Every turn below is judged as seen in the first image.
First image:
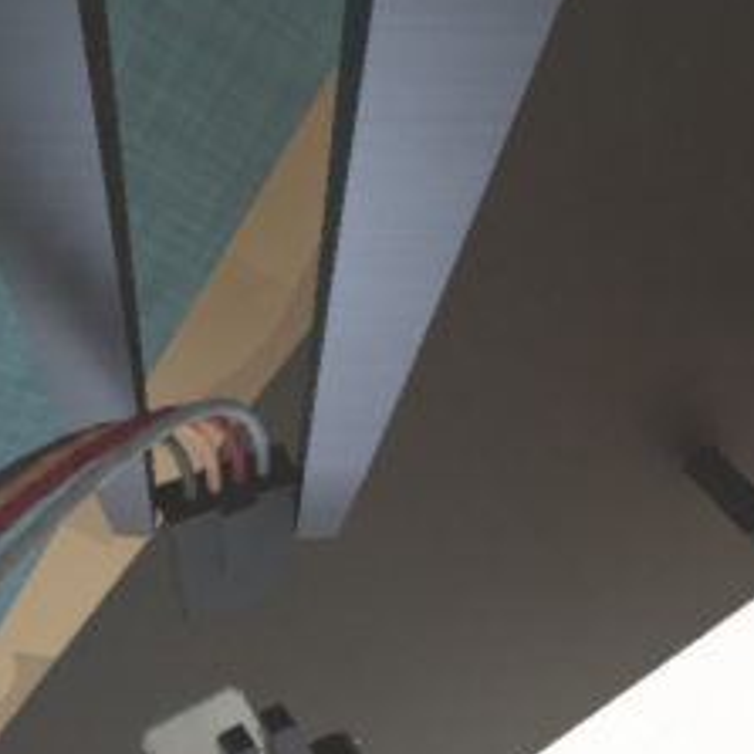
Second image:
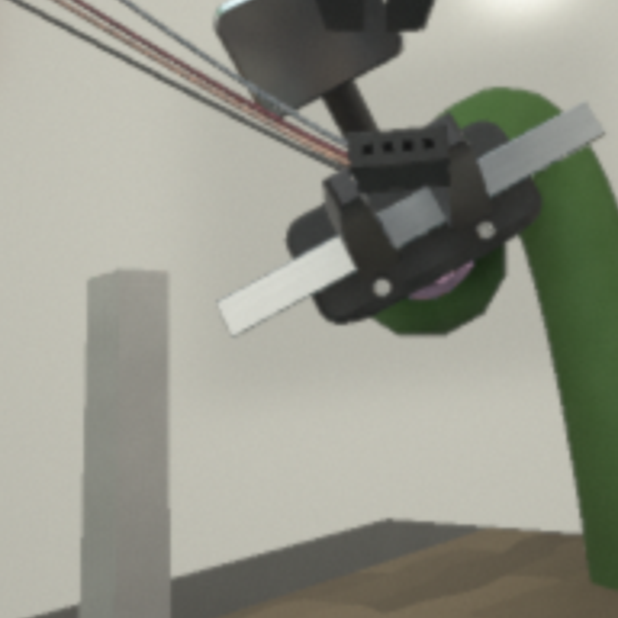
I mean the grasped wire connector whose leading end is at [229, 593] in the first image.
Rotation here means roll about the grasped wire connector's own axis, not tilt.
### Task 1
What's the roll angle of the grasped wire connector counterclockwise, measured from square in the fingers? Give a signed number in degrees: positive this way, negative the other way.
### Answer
22.9
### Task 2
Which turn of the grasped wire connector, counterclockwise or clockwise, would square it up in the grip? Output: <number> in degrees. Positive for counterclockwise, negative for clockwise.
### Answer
-22.9
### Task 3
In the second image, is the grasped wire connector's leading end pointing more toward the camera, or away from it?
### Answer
toward
